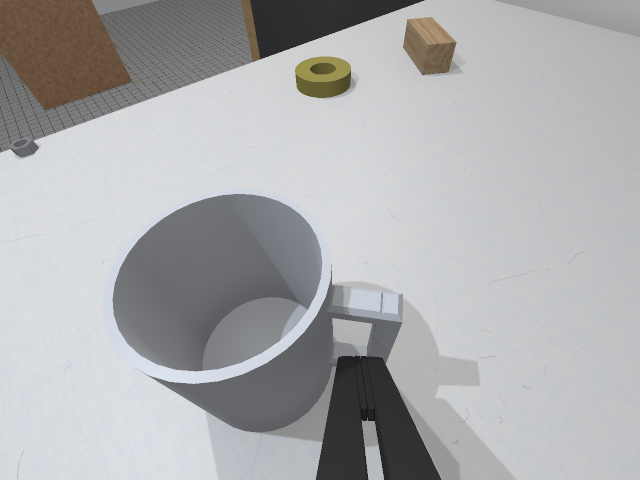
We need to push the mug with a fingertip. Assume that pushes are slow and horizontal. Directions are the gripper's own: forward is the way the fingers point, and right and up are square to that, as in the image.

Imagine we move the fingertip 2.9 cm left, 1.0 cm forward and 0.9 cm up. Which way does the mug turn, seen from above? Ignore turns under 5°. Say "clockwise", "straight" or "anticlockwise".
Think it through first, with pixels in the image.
The push goes from (360, 361) to (293, 328).
In the image, it goes mostly left.
The center of mass is at (263, 328). Projected to the push's height, it's at (255, 310).
The push's line passes through the center of mass.
Pushing left, through the center of mass, slides it with almost no turn.
Answer: straight
